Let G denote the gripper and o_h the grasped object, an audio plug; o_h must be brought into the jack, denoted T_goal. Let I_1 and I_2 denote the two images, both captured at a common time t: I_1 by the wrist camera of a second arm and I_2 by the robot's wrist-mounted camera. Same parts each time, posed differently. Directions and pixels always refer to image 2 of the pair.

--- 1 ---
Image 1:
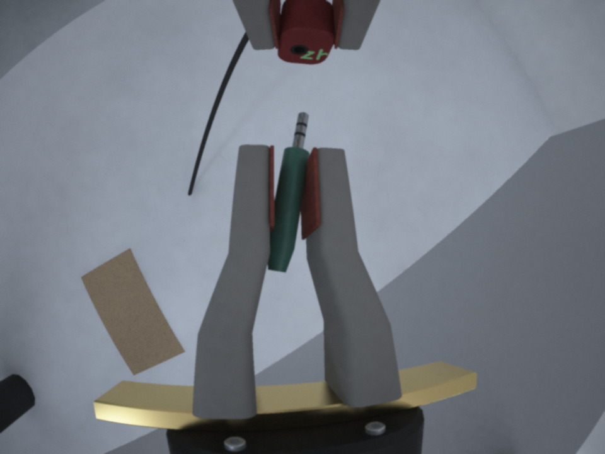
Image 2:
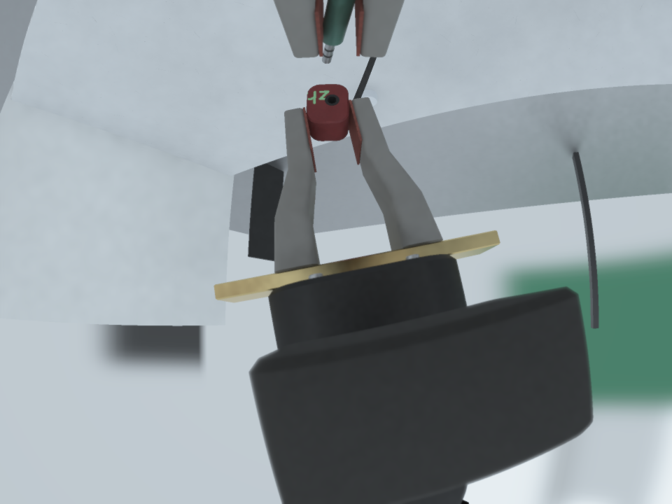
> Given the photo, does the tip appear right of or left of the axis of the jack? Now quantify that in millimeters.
left, 2 mm
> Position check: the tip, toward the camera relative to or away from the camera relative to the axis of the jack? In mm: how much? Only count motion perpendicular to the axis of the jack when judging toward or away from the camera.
toward, 1 mm
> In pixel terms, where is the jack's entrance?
(332, 100)
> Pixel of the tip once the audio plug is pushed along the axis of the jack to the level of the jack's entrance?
(328, 101)
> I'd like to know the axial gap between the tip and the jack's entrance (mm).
26 mm

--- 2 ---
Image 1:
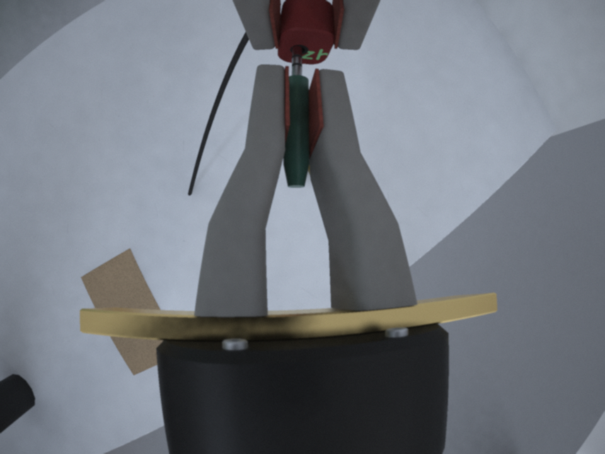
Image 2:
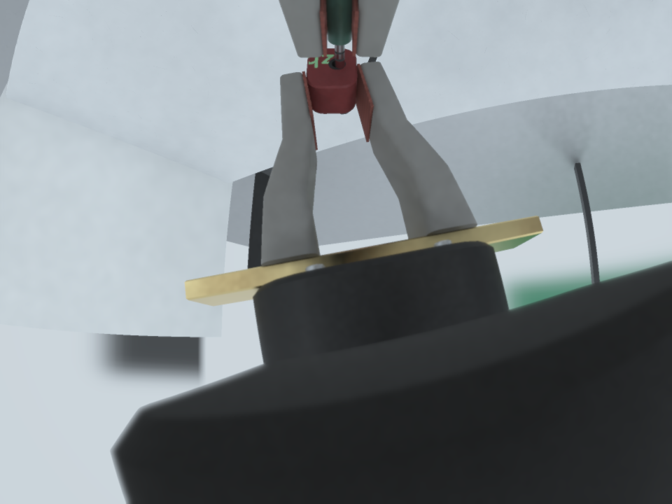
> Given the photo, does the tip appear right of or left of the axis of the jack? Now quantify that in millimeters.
right, 1 mm
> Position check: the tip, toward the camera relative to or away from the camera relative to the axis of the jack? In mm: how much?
toward, 1 mm
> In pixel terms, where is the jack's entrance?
(337, 63)
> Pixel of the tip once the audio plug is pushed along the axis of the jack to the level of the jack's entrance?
(339, 66)
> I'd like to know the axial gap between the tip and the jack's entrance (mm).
0 mm

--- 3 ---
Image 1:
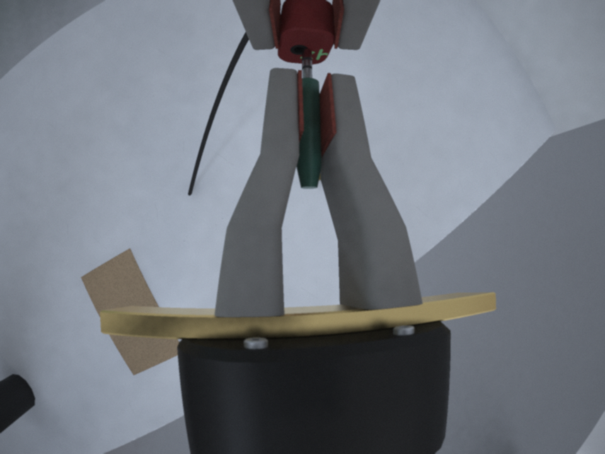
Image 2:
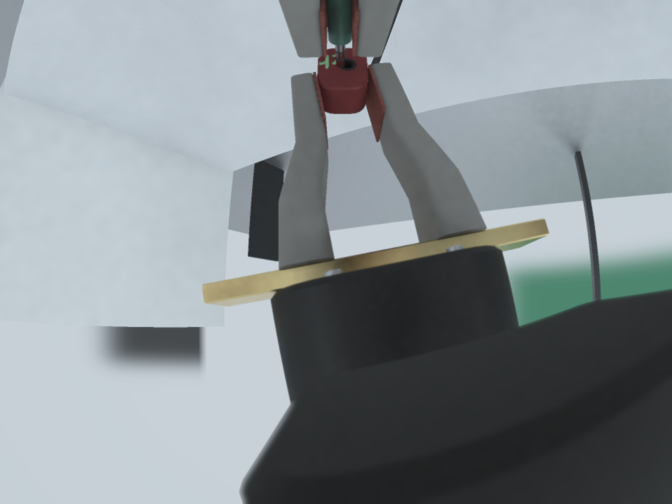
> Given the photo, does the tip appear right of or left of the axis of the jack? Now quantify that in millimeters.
left, 3 mm
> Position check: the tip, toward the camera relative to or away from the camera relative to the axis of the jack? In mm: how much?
toward, 1 mm
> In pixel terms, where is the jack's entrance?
(347, 64)
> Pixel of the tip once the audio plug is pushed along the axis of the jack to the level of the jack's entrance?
(340, 65)
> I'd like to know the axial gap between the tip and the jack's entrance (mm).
0 mm
